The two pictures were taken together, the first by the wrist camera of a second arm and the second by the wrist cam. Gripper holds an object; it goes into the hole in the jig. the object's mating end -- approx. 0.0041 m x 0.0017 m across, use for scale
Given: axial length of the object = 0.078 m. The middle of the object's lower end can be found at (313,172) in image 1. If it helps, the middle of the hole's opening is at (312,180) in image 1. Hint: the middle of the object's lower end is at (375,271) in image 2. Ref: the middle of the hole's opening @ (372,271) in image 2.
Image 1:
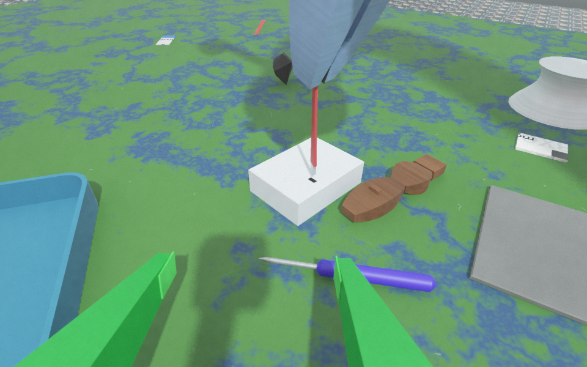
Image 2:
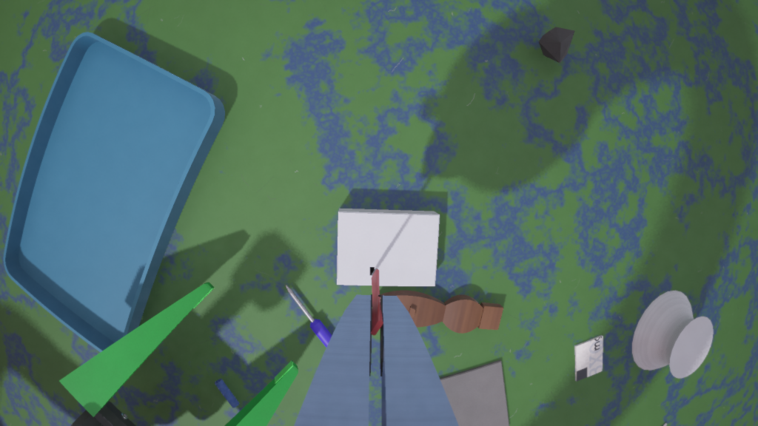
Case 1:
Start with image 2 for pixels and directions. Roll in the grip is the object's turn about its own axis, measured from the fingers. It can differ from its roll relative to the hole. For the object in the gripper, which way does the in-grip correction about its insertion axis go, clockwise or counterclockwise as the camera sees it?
counterclockwise

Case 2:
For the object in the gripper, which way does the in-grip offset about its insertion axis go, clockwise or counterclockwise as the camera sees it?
clockwise

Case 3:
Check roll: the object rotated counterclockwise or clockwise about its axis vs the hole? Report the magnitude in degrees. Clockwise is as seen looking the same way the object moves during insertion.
Unclear from this view: somewhere between 47° clockwise and 13° clockwise. I'd look again from closer, or from another side.
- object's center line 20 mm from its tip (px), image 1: (313,142)
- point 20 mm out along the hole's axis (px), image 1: (314,149)
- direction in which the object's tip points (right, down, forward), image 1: [0.02, 0.77, 0.64]
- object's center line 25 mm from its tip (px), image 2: (375,284)
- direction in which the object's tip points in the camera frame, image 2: [-0.02, -0.12, 0.99]
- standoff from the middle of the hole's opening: 4 mm
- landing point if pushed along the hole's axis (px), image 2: (374,269)
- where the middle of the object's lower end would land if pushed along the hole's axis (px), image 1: (312,178)

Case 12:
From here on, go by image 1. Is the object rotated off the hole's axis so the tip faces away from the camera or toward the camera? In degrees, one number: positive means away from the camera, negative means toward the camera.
2

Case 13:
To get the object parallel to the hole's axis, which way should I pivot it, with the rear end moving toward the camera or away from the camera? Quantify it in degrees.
away, 2°
